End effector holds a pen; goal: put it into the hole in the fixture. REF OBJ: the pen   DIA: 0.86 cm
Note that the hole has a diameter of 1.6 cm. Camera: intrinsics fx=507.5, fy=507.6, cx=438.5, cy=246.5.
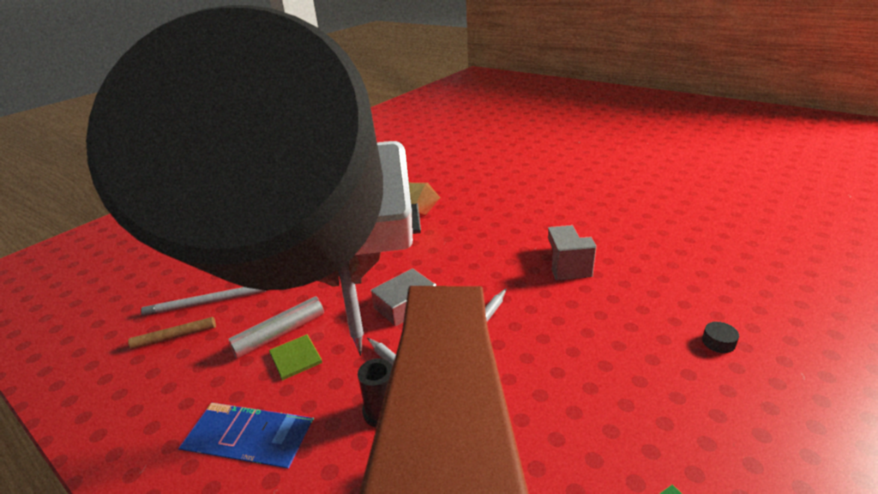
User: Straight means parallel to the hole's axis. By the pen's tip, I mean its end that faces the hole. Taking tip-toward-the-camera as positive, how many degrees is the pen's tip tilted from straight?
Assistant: 10 degrees
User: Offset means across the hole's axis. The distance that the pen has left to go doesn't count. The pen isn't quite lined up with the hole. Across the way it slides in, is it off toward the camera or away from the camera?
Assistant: away
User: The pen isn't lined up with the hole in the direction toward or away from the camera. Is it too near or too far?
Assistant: Too far
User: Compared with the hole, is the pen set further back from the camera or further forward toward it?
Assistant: Further back
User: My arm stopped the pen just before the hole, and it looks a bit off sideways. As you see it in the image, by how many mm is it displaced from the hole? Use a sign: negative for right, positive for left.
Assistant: +7.5 mm
